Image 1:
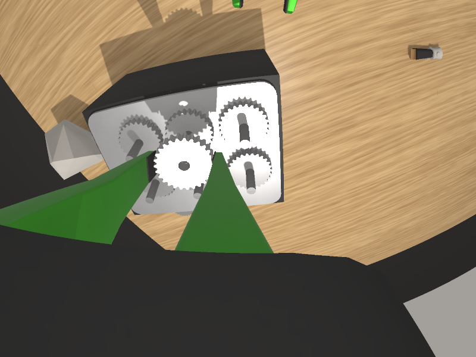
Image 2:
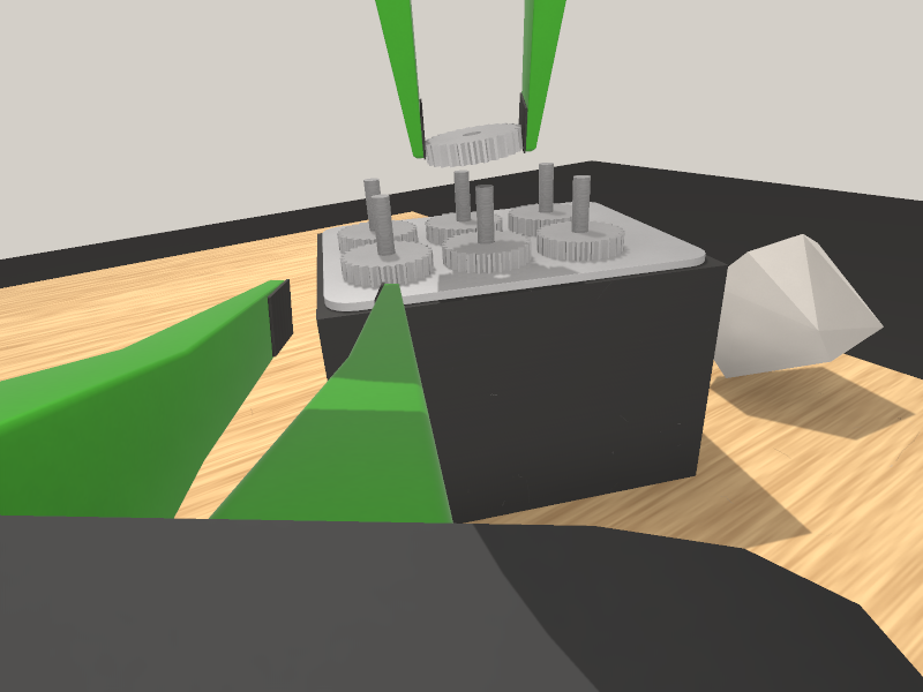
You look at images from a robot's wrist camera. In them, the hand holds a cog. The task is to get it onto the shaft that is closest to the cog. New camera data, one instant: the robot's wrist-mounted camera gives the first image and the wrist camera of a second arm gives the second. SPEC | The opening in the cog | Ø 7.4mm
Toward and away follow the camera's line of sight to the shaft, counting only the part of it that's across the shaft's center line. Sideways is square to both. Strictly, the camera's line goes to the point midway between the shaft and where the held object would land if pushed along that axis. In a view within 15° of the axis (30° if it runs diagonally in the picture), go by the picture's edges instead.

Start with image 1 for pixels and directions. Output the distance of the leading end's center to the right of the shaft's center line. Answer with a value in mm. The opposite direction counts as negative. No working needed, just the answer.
2.2
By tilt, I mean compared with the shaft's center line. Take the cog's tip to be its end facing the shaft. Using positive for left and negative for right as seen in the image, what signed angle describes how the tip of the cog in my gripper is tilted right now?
5°
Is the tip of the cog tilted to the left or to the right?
The tip is tilted to the left.
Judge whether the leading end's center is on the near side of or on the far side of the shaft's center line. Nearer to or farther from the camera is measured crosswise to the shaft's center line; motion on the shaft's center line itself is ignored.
near side
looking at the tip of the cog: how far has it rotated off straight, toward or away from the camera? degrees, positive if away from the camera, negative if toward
+5°
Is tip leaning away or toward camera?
away
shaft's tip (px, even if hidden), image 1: (183, 152)
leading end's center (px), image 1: (184, 158)
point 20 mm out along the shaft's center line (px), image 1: (178, 170)
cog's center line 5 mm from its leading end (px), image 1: (184, 163)
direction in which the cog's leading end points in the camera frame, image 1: [-0.12, -0.61, 0.79]
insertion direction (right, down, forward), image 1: [-0.01, -0.64, 0.76]
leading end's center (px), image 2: (474, 154)
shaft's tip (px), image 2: (484, 186)
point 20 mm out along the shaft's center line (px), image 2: (482, 133)
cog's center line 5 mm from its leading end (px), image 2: (473, 141)
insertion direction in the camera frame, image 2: [0.05, 0.90, 0.43]
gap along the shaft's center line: 12.8 mm
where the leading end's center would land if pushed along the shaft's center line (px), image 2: (476, 188)
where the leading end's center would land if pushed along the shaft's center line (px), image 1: (187, 147)
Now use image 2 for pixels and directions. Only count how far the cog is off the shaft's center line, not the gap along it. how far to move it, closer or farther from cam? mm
farther, 3.7 mm
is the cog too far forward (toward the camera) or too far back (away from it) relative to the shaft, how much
too far forward, 3.7 mm
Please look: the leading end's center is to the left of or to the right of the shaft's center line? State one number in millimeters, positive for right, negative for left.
-3.2
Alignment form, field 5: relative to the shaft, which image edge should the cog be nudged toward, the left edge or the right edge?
Right edge
